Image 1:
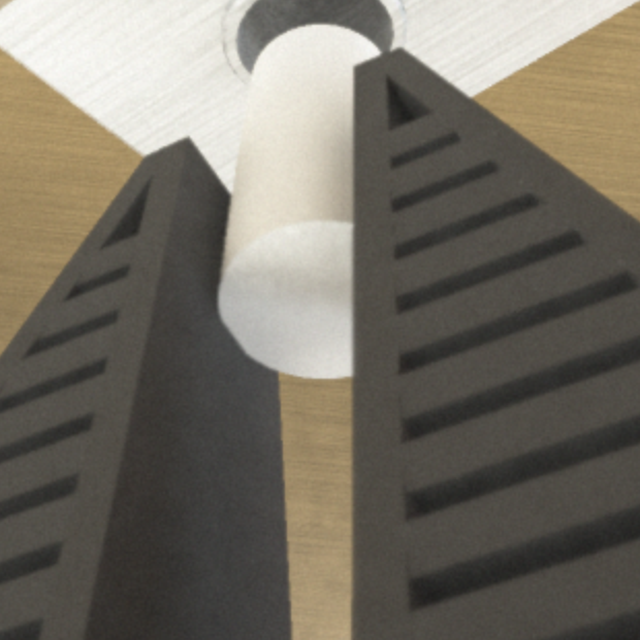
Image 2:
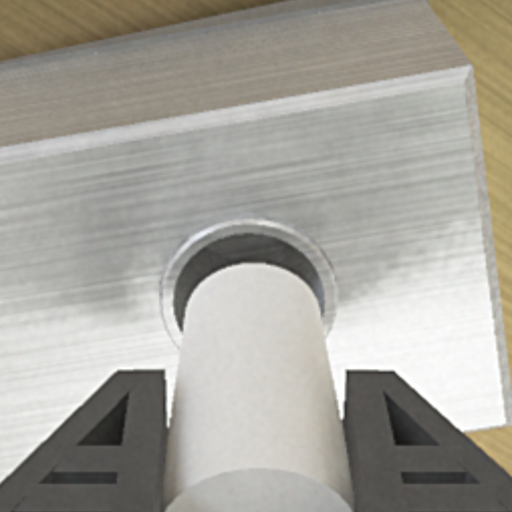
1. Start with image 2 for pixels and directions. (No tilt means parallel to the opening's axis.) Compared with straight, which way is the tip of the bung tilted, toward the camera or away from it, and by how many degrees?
Toward the camera, 10.6°
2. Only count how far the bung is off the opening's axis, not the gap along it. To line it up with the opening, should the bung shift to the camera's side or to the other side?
the other side
